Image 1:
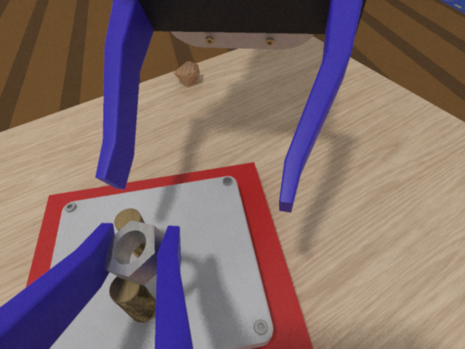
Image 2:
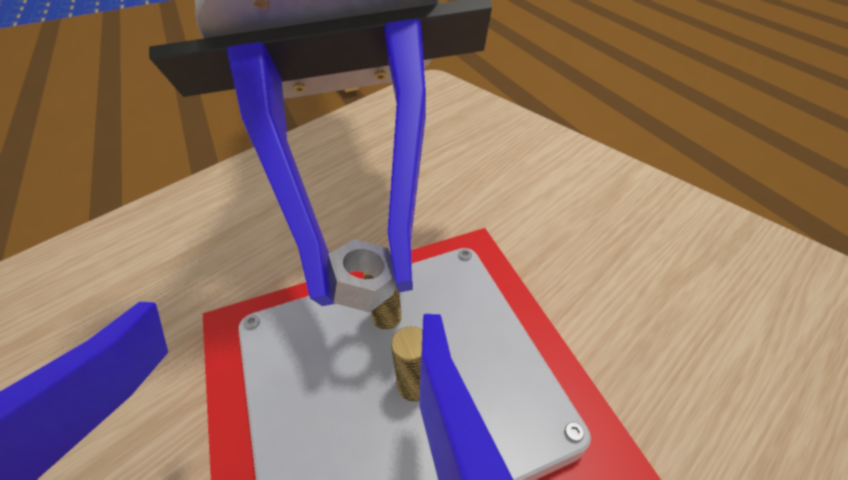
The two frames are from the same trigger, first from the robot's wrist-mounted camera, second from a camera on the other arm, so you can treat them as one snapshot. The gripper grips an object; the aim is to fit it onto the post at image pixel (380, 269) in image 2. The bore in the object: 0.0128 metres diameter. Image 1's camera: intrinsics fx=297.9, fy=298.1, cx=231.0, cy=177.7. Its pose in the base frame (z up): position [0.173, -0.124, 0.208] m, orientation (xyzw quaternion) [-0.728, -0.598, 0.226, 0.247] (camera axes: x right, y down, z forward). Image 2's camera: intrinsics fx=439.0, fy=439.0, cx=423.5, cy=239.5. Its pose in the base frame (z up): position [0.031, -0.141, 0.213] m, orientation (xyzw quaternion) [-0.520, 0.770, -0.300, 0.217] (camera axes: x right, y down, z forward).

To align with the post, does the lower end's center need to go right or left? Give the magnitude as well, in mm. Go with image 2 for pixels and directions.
right, 7.5 mm

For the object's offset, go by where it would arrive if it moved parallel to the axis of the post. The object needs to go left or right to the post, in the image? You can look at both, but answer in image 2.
Right

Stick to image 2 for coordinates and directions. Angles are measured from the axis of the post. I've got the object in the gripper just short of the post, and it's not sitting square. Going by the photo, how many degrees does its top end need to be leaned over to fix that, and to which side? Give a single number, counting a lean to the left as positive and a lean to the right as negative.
15.4°

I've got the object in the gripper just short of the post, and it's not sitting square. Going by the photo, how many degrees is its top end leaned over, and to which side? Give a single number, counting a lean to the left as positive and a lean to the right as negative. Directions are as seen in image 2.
-15.4°

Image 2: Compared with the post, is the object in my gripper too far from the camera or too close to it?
It's too close to the camera.

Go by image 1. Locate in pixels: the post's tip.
(124, 286)

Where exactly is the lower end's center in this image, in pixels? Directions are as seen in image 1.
(144, 257)

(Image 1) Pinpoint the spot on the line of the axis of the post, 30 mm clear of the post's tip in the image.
(92, 252)

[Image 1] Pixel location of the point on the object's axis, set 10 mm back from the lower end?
(130, 247)

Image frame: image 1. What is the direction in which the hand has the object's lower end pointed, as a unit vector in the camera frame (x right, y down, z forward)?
[0.30, 0.57, 0.77]

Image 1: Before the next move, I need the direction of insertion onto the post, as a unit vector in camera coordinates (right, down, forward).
[0.03, 0.63, 0.78]

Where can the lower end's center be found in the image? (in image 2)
(359, 285)

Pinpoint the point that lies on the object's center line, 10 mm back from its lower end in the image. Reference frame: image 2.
(363, 264)

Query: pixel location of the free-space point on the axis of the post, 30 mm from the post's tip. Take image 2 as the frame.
(370, 204)

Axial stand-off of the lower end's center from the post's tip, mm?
5.0 mm

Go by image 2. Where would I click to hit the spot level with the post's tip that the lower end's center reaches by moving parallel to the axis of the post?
(361, 295)

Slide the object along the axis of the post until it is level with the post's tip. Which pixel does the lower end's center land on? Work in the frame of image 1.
(147, 262)

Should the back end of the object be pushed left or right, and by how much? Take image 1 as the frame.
Right, 15.3°

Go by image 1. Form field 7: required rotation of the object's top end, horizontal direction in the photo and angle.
Right, 15.3°
